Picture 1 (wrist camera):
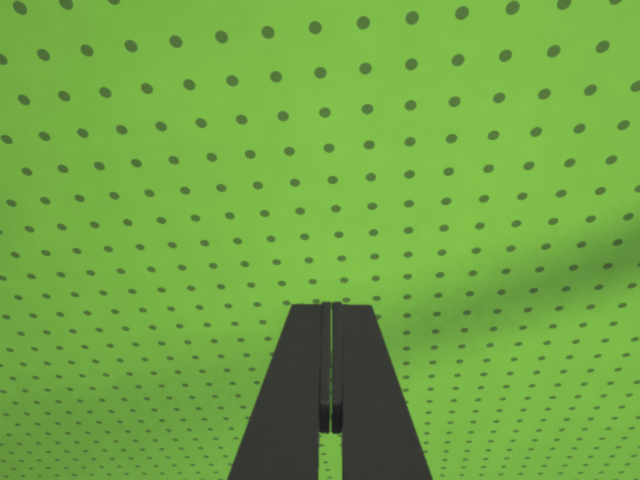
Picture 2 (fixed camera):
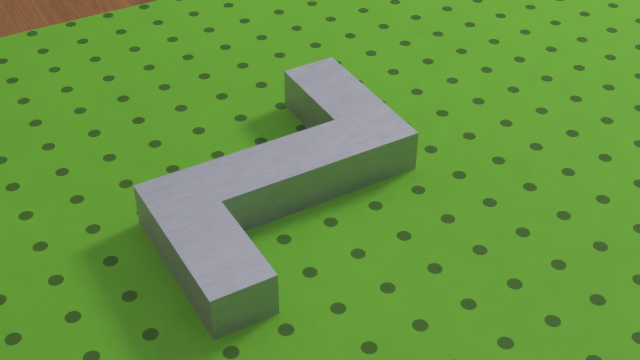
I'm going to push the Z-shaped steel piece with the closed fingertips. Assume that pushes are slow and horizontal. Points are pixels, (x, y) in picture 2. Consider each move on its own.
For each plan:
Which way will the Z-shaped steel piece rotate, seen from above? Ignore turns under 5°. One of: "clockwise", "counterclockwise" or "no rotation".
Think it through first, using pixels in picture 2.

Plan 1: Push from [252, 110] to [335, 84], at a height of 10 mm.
Center of mass: [282, 176]
Looking along the push, its line passes 52 mm left of the center of mass.
Pushing on the left turns it clockwise.
Answer: clockwise

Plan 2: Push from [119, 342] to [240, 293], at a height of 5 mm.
Center of mass: [282, 176]
Looking along the push, its line passes 49 mm right of the center of mass.
Pushing on the right turns it counterclockwise.
Answer: counterclockwise

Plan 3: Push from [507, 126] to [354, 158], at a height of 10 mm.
Center of mass: [282, 176]
Looking along the push, its line passes 2 mm right of the center of mass.
That leaves almost no lever to turn it.
Answer: no rotation

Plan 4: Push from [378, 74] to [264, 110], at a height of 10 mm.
Center of mass: [282, 176]
Looking along the push, its line passes 49 mm right of the center of mass.
Pushing on the right turns it counterclockwise.
Answer: counterclockwise

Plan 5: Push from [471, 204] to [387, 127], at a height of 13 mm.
Center of mass: [282, 176]
Looking along the push, its line passes 57 mm right of the center of mass.
Pushing on the right turns it counterclockwise.
Answer: counterclockwise

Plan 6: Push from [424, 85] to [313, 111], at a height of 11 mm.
Center of mass: [282, 176]
Looking along the push, its line passes 41 mm right of the center of mass.
Pushing on the right turns it counterclockwise.
Answer: counterclockwise

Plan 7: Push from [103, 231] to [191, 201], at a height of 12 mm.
Center of mass: [282, 176]
Looking along the push, its line passes 2 mm left of the center of mass.
That leaves almost no lever to turn it.
Answer: no rotation

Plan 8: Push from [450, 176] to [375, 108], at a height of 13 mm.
Center of mass: [282, 176]
Looking along the push, its line passes 61 mm right of the center of mass.
Pushing on the right turns it counterclockwise.
Answer: counterclockwise
